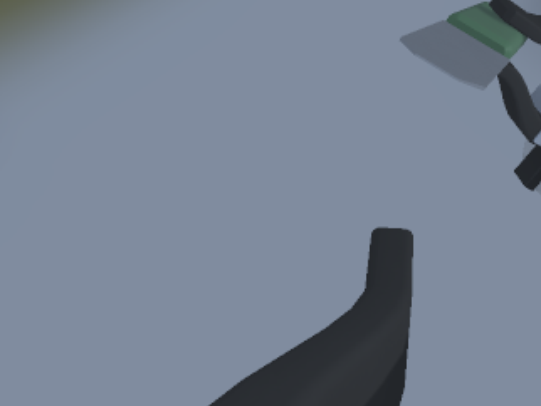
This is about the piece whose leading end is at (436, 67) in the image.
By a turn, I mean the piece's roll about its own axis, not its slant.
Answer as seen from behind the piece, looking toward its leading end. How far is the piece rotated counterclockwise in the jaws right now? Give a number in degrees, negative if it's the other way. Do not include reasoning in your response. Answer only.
-9
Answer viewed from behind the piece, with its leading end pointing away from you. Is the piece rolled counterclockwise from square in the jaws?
no
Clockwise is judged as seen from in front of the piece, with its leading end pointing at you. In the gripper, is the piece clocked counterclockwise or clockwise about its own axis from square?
counterclockwise
